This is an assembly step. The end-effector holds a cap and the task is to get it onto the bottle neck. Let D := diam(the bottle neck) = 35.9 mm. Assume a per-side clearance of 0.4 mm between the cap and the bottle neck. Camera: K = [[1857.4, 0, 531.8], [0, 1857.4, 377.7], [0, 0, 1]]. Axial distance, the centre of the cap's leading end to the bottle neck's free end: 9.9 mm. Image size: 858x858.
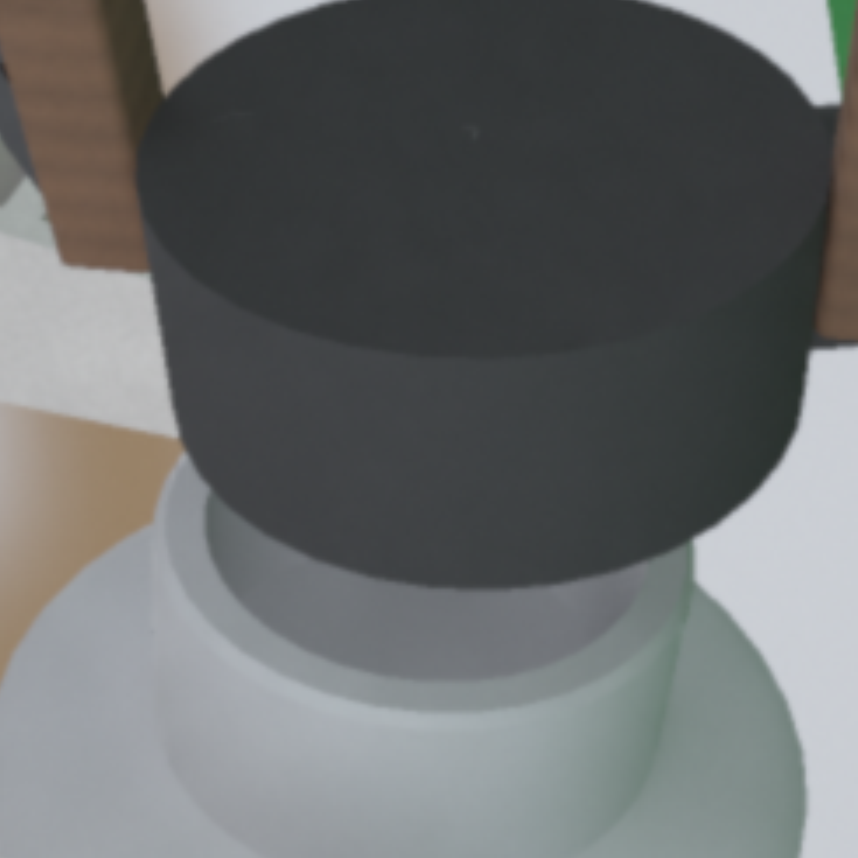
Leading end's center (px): [489, 366]
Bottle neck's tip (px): [429, 521]
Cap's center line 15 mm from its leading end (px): [485, 172]
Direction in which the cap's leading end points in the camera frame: [0.00, 0.77, 0.64]
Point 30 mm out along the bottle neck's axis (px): [474, 120]
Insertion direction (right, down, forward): [-0.12, 0.80, 0.58]
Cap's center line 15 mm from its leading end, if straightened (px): [515, 165]
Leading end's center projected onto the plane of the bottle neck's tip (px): [474, 483]
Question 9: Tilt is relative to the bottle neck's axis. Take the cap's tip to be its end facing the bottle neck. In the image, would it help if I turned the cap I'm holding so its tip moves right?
No
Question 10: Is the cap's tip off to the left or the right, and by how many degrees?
The right, 7°
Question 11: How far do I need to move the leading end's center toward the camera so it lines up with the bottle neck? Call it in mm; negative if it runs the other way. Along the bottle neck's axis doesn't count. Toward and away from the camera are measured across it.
4.5
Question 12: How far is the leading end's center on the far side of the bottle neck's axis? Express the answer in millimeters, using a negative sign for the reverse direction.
4.5
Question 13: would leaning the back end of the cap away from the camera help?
yes
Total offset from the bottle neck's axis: 5.2 mm
